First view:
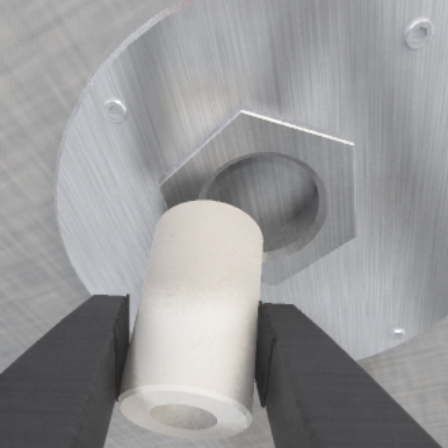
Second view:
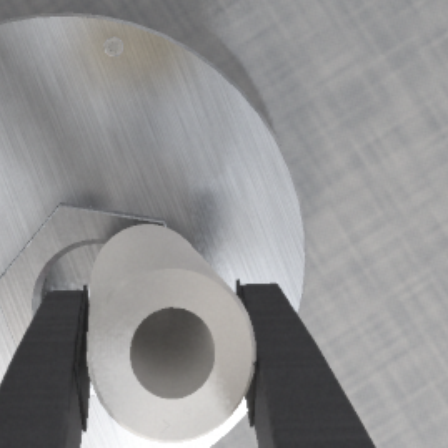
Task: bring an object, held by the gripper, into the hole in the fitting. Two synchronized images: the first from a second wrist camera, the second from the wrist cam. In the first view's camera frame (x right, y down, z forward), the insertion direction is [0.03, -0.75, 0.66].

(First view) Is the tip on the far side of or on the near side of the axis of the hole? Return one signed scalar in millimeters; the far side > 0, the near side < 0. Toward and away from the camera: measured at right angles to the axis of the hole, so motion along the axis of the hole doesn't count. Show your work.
The first view: tip at [208, 240], hole at [261, 212]
The second view: tip at [147, 282], hole at [97, 304]
Let g be the gap along the axis, d the offset away from the first view's camera, and s the offset to the right in the first view
s ≈ -14.1 mm
In the first view it looks 5.8 mm out along the axis: 0.58 g + 0.81 d + 0.08 s = 5.8
In the second view it looks -6.6 mm out along the axis: 0.41 g - 0.87 d + 0.28 s = -6.6
Solving: g = 4.6 mm, d = 5.2 mm
So: 5.2
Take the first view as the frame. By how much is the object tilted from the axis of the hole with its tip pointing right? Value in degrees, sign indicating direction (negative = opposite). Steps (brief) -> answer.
Tip at [208, 240]
50 mm back along its center line: [183, 416]
If it were straight, that would be at [202, 399]
The difference has a component of 21.7 px left
At about 4.8 px/mm, that's 21.7 / 4.8 = 4.5 mm
Its back end leans asin(4.5 / 50) = 5° that way, so its tip points right
So: 5
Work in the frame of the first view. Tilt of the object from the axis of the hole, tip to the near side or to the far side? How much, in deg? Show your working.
Tip at [208, 240]
50 mm back along its center line: [183, 416]
If it were straight, that would be at [202, 399]
The difference has a component of 19.9 px to the far side
At about 2.57 px/mm, that's 19.9 / 2.57 = 7.7 mm
Its back end leans asin(7.7 / 50) = 9° that way, so its tip points to the near side
So: 9 degrees to the near side
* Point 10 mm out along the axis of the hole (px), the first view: [263, 236]
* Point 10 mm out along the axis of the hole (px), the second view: [95, 322]
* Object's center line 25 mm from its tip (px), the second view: [157, 310]
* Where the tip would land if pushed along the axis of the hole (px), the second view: [147, 275]
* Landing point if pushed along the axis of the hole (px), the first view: [209, 230]
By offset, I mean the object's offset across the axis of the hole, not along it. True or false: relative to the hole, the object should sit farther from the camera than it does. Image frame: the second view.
True
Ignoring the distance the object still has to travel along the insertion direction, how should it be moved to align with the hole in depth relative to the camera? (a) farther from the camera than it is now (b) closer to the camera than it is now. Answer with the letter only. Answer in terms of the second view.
a
